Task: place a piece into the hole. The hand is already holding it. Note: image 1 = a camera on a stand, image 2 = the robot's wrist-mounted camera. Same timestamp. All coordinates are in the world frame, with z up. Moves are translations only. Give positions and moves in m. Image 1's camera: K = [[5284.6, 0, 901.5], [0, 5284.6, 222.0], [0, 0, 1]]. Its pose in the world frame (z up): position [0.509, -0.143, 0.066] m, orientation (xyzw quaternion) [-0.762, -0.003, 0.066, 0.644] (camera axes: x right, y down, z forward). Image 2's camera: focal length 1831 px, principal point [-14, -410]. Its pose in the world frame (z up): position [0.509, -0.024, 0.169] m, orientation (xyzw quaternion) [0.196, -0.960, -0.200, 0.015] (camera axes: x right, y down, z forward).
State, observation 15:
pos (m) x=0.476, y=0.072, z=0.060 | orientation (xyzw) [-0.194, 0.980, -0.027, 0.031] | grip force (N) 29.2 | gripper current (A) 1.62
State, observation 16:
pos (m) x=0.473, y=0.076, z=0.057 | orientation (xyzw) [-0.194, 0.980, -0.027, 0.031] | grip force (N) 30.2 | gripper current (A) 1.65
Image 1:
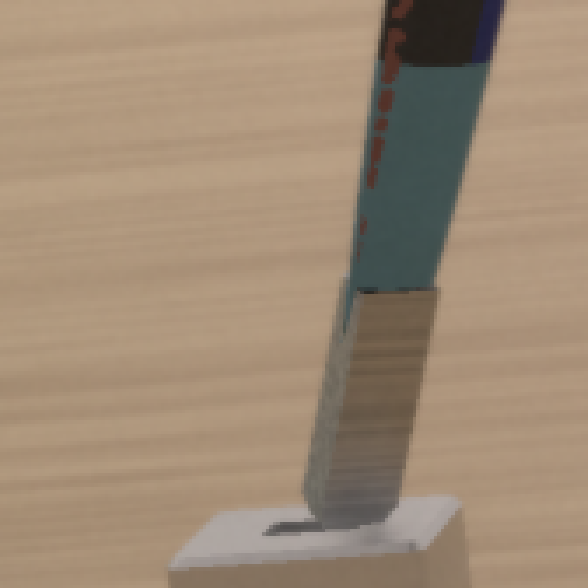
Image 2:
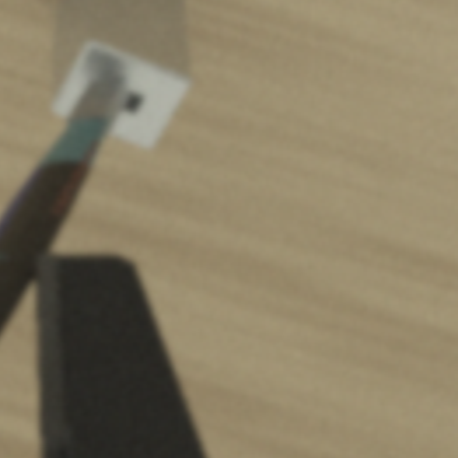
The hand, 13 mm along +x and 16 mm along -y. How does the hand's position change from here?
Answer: x=0.013, y=-0.016, z=0.000
